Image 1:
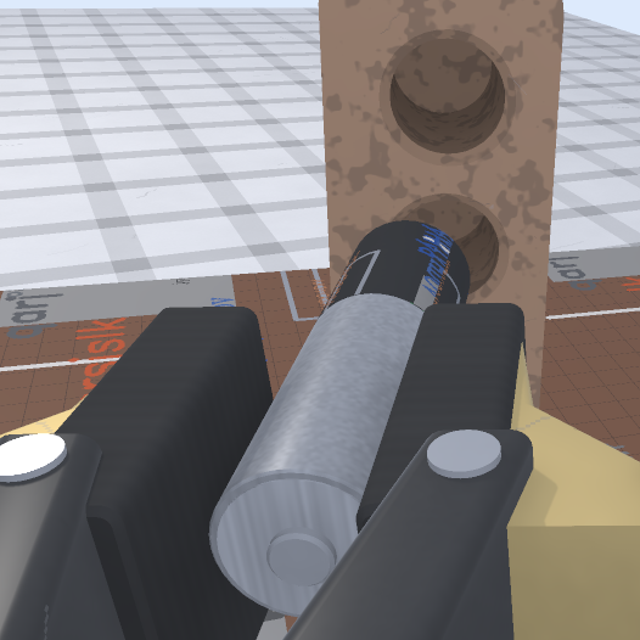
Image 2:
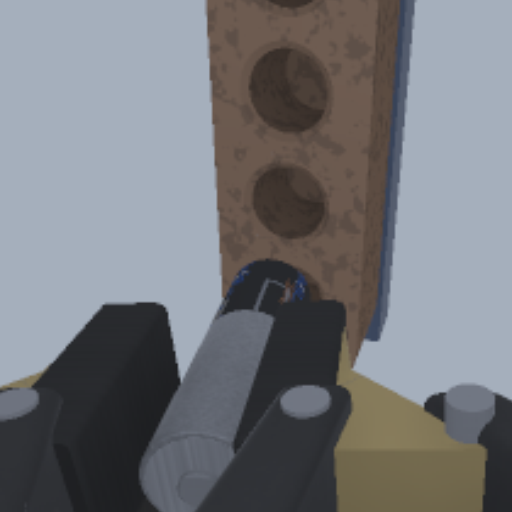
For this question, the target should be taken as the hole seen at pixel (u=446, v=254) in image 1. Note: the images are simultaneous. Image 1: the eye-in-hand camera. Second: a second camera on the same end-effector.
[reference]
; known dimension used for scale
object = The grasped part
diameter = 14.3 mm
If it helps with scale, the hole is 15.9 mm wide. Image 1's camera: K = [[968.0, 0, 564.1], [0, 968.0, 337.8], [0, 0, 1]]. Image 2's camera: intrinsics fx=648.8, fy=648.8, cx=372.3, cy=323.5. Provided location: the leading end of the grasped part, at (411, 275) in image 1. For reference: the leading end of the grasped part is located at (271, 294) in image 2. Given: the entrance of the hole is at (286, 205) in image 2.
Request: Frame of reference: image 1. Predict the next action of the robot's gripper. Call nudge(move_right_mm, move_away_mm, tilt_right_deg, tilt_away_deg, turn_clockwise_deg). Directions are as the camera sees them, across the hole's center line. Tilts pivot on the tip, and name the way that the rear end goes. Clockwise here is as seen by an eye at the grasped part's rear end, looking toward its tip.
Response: nudge(4.7, 7.7, 9, -1, 0)
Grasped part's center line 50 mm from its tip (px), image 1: (304, 551)
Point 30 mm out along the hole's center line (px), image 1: (454, 345)
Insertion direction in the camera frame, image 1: [-0.14, -0.44, 0.89]
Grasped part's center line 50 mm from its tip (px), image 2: (201, 484)
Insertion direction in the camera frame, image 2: [0.18, -0.48, 0.86]
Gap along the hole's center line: 26 mm
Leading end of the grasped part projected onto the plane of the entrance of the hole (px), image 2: (309, 241)
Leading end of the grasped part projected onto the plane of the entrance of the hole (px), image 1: (410, 205)
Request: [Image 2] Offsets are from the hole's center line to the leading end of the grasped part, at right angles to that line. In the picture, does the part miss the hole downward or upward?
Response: It misses downward in the picture.
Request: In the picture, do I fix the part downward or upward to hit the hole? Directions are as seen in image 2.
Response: Fix it upward in the picture.
